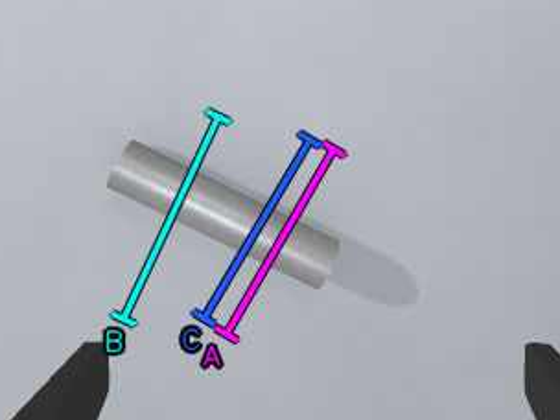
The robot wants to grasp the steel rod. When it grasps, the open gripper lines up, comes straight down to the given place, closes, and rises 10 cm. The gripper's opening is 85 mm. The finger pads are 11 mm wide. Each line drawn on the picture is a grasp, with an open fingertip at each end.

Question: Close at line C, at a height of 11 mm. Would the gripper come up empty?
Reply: No
